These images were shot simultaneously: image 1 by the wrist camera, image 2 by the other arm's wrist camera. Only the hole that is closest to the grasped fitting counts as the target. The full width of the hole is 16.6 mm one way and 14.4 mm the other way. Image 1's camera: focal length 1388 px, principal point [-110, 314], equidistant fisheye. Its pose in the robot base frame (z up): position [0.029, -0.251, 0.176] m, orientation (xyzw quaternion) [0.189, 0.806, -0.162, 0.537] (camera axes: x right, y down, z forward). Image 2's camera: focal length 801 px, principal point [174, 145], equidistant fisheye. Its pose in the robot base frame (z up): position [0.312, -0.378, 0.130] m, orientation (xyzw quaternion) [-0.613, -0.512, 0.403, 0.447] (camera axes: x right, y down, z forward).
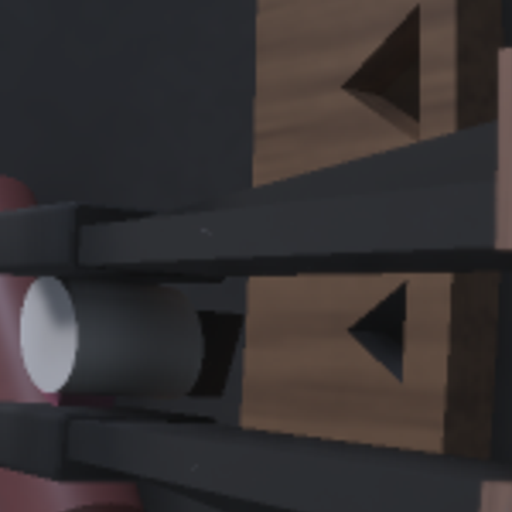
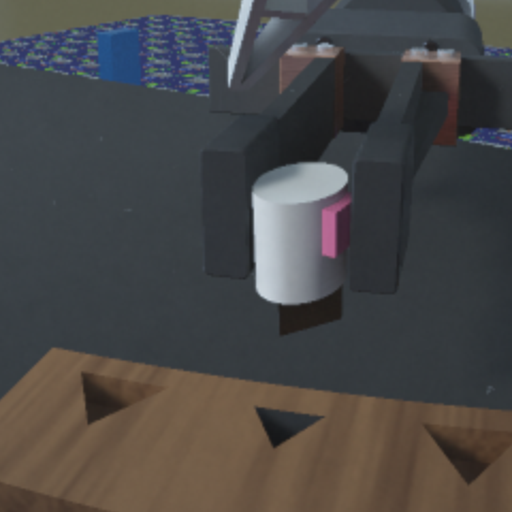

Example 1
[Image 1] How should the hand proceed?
Swing the grasped fitting's rear end 4 degrees toward the camera, pivoting on its tip. Roll it 21 degrees counterclockwise, as seen from its rear end. Move the grasped fitting 4.0 mm up in the image and 4.2 mm toward the camera. Then slide it straight in.
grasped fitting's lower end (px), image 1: [222, 346]
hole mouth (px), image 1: [384, 331]
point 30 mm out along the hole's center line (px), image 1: [236, 320]
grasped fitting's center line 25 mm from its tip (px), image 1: [74, 335]
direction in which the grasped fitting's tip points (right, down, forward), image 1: [0.95, 0.07, 0.30]
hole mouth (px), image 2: [284, 423]
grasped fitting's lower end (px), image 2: [302, 318]
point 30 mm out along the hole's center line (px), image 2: [287, 304]
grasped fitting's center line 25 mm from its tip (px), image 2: [301, 203]
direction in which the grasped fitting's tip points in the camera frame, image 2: [0.08, 0.94, 0.33]
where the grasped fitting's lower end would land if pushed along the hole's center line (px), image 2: [297, 437]
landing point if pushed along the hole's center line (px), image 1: [366, 354]
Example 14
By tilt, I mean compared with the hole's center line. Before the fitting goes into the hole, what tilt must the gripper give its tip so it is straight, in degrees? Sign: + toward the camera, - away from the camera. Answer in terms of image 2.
+4°
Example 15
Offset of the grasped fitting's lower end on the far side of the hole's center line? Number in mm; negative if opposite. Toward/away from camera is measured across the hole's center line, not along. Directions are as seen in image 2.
-5.0
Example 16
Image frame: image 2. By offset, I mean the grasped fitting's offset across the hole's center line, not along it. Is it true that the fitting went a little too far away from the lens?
No
